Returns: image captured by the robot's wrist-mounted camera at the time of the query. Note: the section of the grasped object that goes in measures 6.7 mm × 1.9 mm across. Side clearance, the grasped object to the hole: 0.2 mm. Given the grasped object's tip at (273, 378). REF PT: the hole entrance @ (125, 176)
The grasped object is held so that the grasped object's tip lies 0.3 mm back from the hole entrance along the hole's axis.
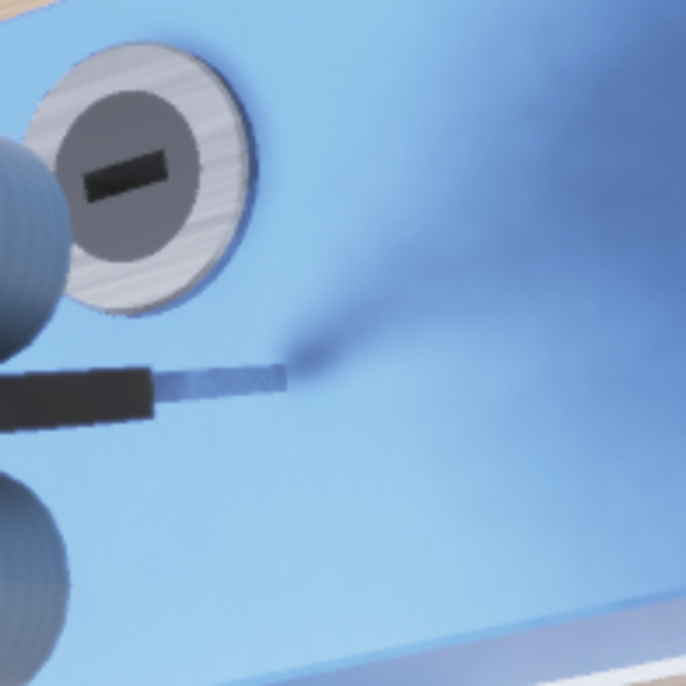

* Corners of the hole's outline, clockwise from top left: (83, 174), (164, 148), (169, 179), (87, 204)
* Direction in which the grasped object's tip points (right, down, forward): [0.35, -0.13, 0.93]
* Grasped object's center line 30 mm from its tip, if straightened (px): (22, 320)
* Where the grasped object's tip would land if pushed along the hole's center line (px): (275, 378)
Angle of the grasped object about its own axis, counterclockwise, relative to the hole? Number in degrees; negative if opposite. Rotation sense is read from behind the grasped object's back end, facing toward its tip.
-11
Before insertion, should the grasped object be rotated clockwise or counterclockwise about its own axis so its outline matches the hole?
Counterclockwise
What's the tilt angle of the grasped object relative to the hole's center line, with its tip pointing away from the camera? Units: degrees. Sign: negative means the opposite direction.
4
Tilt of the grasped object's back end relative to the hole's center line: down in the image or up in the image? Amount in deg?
Down, 8 degrees
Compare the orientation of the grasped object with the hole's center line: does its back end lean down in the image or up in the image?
Down
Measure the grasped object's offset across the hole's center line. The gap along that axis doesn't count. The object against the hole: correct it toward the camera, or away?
away
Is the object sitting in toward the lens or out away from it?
in
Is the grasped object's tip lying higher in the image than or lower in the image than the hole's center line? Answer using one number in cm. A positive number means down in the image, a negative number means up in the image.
1.1
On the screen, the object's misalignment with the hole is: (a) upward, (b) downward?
(b) downward
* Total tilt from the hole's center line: 9 degrees
